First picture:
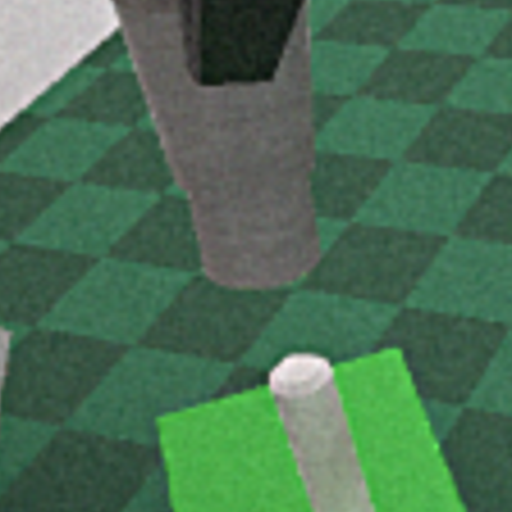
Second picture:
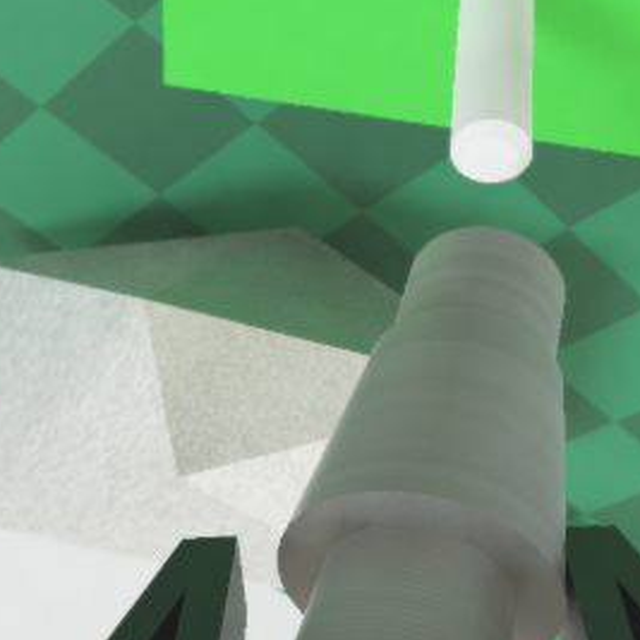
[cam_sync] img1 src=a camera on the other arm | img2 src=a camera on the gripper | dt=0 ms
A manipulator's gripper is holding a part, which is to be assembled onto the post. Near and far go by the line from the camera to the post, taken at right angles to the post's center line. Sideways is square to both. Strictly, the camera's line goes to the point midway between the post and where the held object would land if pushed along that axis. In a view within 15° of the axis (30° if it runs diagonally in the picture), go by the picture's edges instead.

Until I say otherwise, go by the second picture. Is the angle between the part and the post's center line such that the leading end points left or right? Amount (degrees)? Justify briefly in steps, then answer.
Leading end at (486,287)
30 mm back along its center line: (430,537)
If it were straight, that would be at (476,570)
The difference has a component of 47.2 px left
At about 13.09 px/mm, that's 47.2 / 13.09 = 3.6 mm
Its tail end leans asin(3.6 / 30) = 7° that way, so its leading end points right
Answer: 7 degrees right

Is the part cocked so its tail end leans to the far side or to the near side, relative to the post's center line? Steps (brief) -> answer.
If it were straight, the part would be seen about 47° from end-on
It's seen about 40° from end-on
Its tail end leans 47 - 40 = 7° to the near side, so its leading end points to the far side
Answer: Near side
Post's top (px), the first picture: (297,368)
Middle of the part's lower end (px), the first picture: (263,262)
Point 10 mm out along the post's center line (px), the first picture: (279,311)
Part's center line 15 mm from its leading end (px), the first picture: (242,151)
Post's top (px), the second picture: (490,160)
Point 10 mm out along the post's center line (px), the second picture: (488,228)
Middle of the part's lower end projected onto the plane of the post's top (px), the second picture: (491,159)
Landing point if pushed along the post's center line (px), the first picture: (298,368)
